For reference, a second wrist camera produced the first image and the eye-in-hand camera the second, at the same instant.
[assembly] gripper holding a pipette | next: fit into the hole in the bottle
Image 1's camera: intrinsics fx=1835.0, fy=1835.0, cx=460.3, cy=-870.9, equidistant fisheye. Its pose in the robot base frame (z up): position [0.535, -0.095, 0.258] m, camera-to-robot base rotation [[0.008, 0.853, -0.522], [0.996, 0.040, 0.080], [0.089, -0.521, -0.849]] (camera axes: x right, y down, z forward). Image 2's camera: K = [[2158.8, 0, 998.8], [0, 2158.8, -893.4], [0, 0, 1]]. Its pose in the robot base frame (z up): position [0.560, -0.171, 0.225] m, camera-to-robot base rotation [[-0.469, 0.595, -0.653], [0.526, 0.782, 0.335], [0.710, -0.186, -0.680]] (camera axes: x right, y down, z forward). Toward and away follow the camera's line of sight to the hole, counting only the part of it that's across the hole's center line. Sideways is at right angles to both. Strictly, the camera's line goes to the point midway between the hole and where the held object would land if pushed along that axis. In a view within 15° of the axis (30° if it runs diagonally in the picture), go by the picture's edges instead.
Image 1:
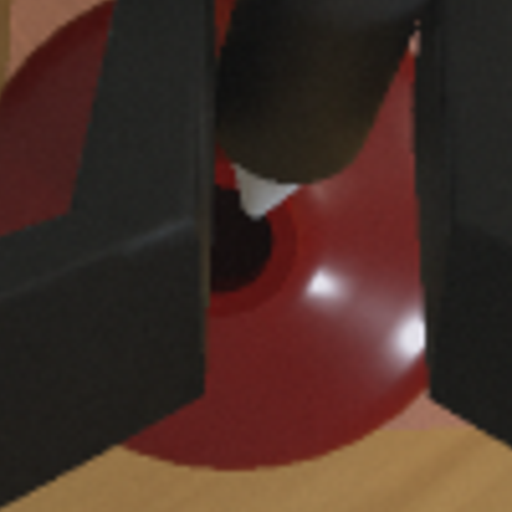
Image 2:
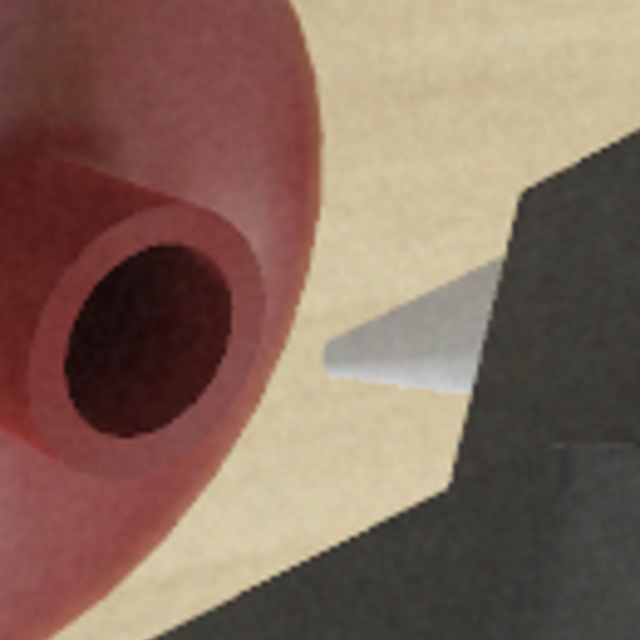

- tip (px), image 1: (254, 206)
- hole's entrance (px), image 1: (215, 239)
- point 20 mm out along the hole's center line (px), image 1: (204, 254)
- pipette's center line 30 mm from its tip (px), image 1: (317, 32)
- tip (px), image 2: (333, 357)
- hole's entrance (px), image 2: (151, 339)
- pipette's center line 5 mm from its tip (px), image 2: (410, 343)
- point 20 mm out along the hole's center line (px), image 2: (328, 420)
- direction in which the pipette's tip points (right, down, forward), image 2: [-0.91, 0.31, 0.28]
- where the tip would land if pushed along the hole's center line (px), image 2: (234, 315)
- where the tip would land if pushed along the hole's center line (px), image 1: (257, 201)

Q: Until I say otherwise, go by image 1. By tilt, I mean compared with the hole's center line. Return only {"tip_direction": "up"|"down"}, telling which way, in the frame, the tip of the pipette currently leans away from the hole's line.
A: {"tip_direction": "down"}

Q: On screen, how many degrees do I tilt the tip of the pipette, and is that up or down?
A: 25.4°, up

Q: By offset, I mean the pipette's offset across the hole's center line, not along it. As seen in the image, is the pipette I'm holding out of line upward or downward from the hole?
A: upward

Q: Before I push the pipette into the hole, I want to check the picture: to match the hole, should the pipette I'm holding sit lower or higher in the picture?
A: lower

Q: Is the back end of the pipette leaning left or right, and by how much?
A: Right, 8.2°

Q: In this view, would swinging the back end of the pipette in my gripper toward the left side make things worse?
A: No

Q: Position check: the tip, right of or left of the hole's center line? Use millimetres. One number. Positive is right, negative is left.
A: 3

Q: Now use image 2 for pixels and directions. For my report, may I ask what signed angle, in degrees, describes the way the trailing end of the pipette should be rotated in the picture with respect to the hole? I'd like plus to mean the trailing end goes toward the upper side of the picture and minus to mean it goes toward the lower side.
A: -22.4°

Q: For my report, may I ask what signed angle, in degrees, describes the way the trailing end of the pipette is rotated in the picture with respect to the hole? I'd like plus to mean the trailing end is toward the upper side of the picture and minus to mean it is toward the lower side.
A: +22.4°

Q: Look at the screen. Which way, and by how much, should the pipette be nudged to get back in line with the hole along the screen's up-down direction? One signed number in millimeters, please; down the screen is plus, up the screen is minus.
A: +3 mm

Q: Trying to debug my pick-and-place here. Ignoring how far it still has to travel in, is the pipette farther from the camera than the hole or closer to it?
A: Farther

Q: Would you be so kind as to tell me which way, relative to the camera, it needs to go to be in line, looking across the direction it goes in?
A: Toward the camera
